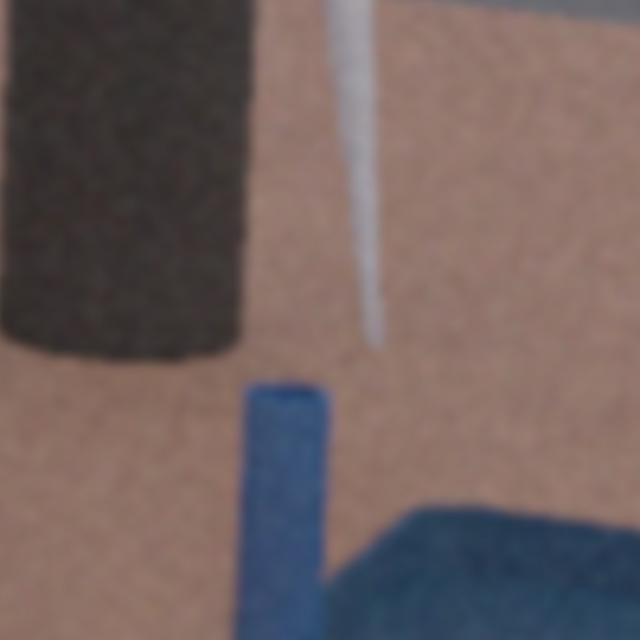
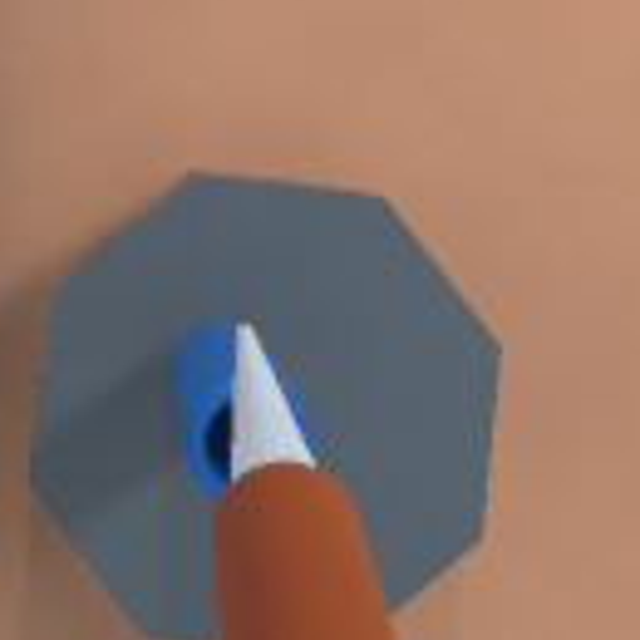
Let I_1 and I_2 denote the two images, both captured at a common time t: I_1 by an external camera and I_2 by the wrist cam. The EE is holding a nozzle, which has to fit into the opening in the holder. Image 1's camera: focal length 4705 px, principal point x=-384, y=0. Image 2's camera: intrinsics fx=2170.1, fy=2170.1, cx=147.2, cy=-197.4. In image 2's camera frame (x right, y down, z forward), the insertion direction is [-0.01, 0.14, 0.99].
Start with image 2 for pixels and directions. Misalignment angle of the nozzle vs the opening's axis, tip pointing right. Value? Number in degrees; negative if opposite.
0

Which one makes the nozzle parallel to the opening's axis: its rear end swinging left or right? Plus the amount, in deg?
0°

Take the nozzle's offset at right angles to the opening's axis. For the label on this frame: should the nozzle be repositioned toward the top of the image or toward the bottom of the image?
Bottom

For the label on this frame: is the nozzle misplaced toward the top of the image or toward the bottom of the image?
Top

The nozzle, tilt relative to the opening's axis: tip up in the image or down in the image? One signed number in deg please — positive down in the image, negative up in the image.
-8

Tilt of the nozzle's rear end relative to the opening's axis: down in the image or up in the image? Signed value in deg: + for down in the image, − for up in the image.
8

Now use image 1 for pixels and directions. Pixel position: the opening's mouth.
x=287, y=390

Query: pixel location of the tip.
x=374, y=345

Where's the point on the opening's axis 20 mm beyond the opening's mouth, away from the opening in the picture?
x=296, y=221

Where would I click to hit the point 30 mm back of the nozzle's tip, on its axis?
x=354, y=87

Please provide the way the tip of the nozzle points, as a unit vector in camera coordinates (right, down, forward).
[0.10, 0.99, 0.11]

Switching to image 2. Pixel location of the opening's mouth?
x=249, y=443

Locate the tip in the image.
x=244, y=331

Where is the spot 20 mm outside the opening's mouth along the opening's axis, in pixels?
x=265, y=484

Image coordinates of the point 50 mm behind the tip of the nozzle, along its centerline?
x=284, y=532

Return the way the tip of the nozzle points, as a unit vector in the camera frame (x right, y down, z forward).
[0.00, 0.01, 1.00]

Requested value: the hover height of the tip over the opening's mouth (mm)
6.4 mm

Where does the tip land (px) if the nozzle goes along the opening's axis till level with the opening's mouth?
x=240, y=324

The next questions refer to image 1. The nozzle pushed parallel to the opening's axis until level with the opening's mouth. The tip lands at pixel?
x=371, y=399

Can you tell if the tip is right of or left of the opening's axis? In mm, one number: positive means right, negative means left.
9.6

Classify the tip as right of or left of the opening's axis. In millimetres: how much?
right, 9.6 mm

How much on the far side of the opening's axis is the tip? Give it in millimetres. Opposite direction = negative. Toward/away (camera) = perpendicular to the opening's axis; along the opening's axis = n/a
-1.8

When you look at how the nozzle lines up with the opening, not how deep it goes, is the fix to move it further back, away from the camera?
Yes
